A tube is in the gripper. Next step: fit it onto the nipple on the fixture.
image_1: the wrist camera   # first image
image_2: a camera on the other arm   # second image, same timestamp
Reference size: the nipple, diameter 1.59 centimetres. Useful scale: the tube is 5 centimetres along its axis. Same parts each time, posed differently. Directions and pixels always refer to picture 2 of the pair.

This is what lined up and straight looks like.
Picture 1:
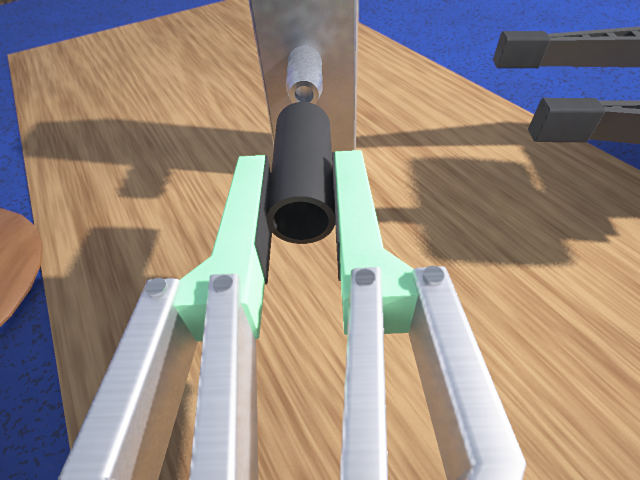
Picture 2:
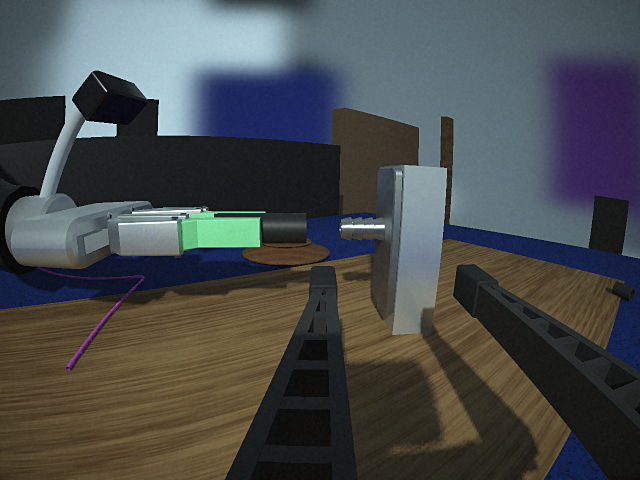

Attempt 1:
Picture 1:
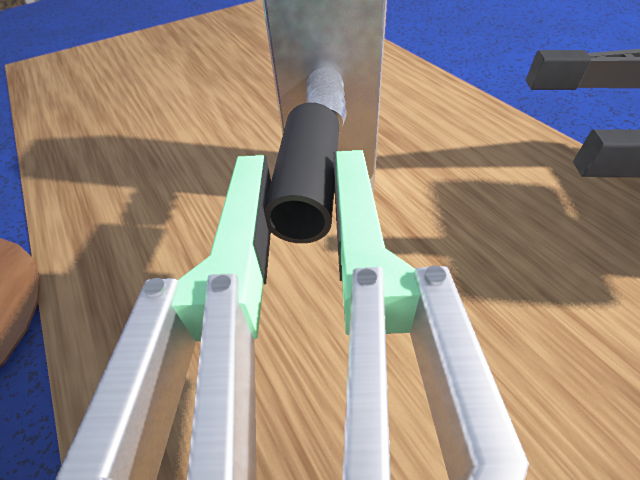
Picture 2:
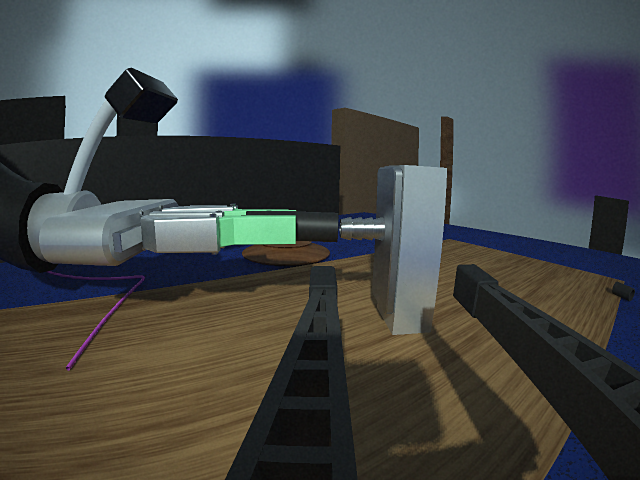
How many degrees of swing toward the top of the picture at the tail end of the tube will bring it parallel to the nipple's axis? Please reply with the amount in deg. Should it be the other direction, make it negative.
-2

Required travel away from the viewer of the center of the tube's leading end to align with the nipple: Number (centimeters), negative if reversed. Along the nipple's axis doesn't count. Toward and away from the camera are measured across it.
-0.5
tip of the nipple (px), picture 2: x=340, y=228
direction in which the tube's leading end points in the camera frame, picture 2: [1.00, 0.04, -0.02]

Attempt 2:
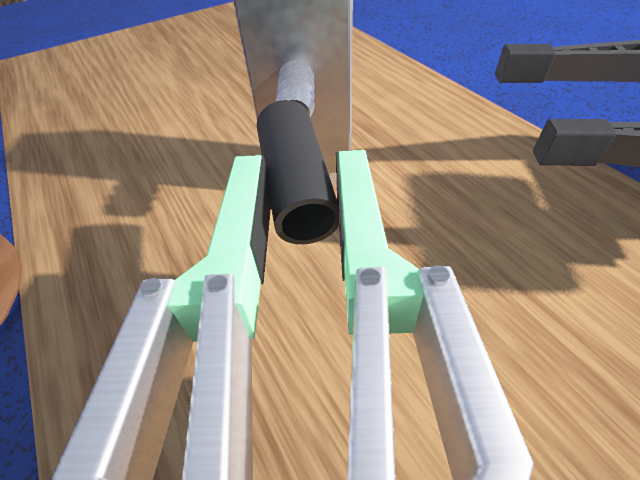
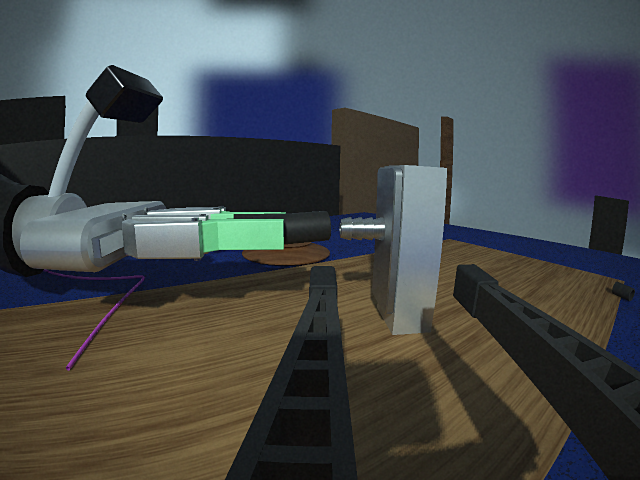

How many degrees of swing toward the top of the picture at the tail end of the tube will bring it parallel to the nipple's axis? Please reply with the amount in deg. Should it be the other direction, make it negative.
+5

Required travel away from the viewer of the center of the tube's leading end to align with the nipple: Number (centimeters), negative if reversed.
-0.3
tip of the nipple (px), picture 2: x=340, y=228
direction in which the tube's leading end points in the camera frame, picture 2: [0.97, -0.09, 0.23]

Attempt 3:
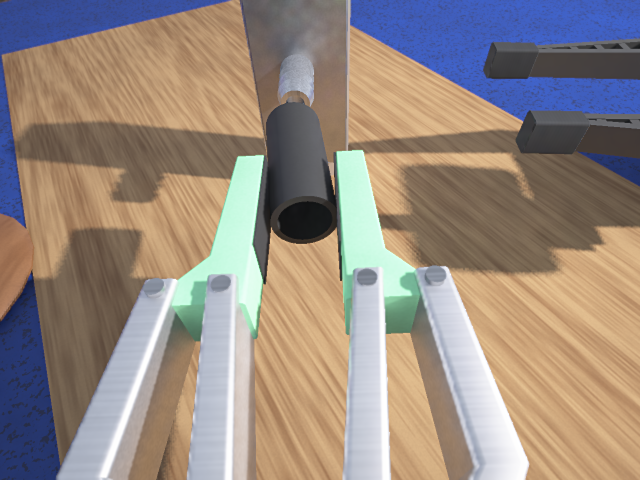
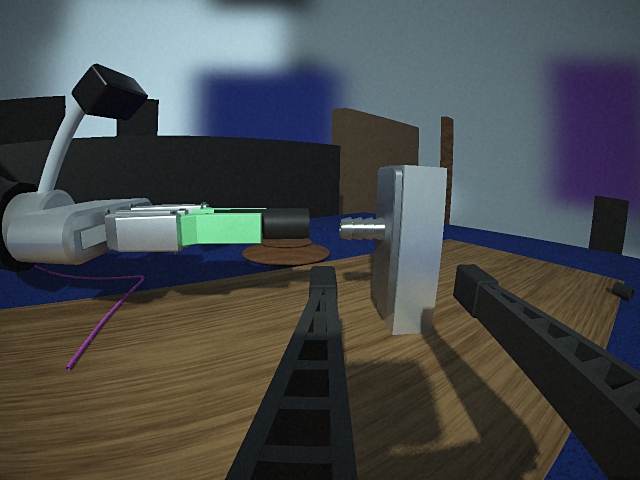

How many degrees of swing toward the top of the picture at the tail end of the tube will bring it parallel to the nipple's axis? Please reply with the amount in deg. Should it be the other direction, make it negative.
+1

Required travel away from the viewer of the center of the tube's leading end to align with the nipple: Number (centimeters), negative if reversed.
+0.1
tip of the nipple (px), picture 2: x=340, y=228
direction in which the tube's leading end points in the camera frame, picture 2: [0.99, -0.02, 0.16]

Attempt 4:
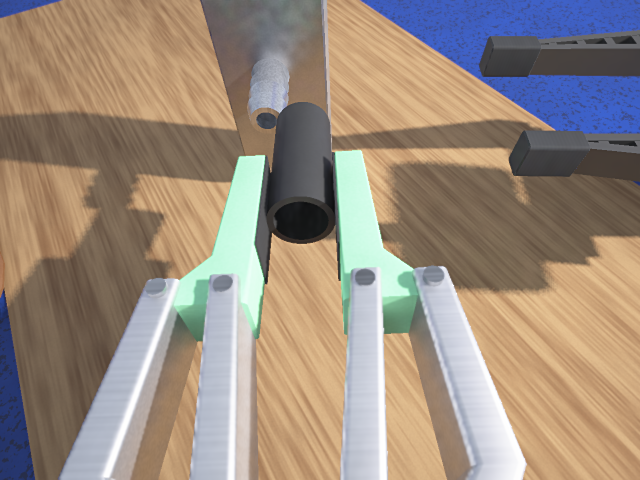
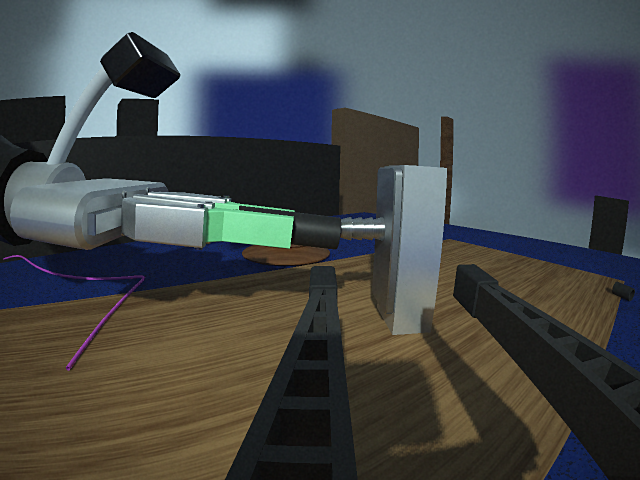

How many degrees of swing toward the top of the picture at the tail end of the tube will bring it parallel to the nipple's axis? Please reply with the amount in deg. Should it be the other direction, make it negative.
-7

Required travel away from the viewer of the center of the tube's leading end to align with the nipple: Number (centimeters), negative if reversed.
+1.4
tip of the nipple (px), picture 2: x=340, y=228
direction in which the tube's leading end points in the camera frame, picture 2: [0.99, 0.12, 0.09]

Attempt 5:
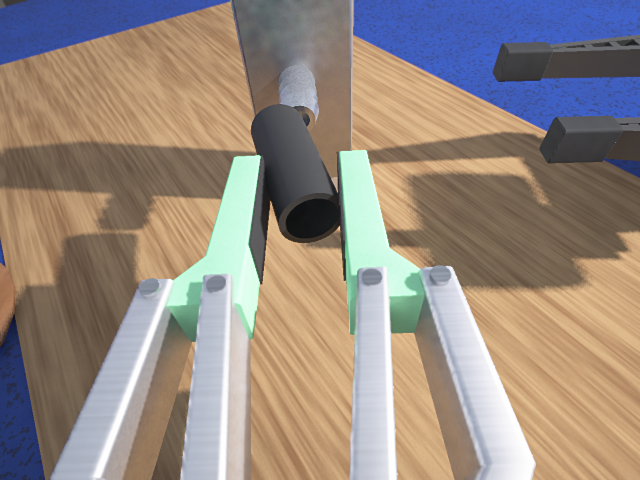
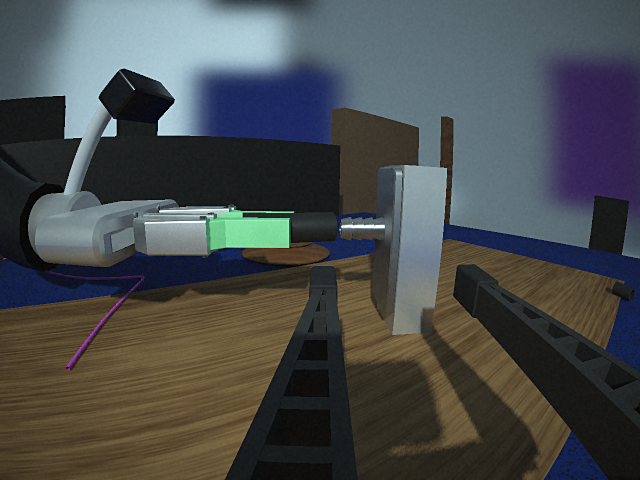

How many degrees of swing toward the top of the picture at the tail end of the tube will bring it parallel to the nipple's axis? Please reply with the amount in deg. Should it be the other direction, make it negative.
+2

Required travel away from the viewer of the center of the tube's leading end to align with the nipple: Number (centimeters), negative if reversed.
-0.8
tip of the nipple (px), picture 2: x=340, y=228
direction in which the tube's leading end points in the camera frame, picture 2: [0.96, -0.04, 0.26]
